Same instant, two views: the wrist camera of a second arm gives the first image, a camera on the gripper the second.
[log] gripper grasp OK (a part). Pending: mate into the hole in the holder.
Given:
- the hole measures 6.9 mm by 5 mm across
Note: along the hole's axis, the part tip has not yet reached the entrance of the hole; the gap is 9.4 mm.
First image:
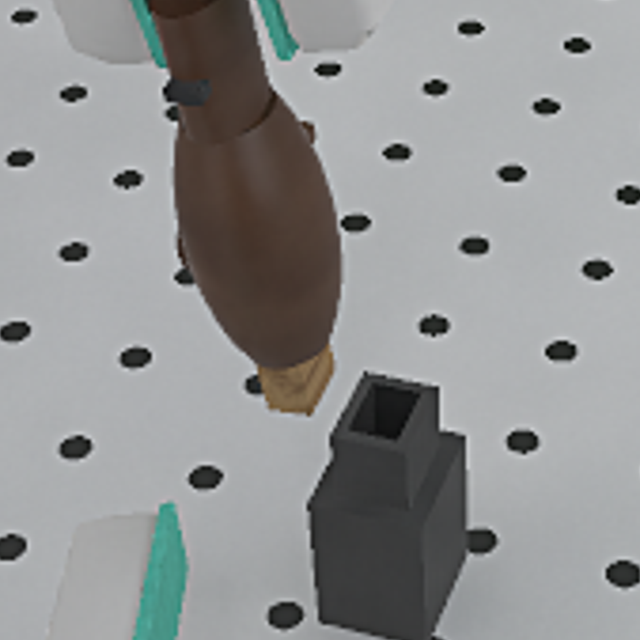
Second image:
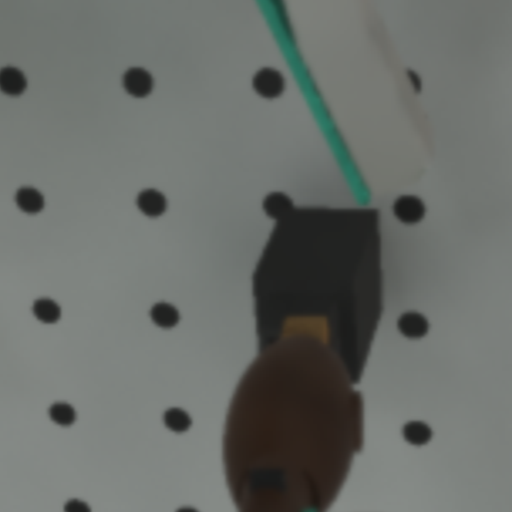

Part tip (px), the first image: (303, 390)
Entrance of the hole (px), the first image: (384, 411)
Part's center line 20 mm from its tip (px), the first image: (256, 215)
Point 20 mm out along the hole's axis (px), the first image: (375, 244)
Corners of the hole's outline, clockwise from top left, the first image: (372, 382), (421, 392), (397, 441), (346, 430)
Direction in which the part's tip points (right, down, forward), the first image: [0.13, 0.71, 0.69]
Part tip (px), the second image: (308, 341)
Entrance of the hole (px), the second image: (292, 365)
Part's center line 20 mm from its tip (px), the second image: (289, 438)
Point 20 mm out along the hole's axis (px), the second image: (254, 468)
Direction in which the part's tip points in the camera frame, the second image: [0.14, -0.50, 0.86]
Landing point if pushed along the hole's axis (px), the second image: (324, 296)
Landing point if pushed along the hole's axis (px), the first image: (310, 465)
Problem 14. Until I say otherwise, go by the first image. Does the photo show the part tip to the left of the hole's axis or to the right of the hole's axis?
Left
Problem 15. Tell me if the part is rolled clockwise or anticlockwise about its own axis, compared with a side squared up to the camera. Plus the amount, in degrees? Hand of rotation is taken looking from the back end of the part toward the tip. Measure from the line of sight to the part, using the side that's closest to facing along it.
31 deg clockwise
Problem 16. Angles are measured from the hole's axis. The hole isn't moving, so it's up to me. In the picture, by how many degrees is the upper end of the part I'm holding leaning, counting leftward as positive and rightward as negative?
7°
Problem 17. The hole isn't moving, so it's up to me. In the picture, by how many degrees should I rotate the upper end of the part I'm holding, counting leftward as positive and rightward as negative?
-7°
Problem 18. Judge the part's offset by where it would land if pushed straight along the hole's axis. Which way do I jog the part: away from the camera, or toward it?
away
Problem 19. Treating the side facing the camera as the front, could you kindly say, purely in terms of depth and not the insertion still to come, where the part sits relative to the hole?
In front of it
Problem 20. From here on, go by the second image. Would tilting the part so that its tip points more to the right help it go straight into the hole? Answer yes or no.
yes
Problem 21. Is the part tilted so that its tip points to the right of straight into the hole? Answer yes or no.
no
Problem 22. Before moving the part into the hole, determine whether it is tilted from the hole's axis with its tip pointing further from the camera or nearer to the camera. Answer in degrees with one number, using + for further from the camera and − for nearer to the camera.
5
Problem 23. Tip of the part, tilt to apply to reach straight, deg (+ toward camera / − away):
5°
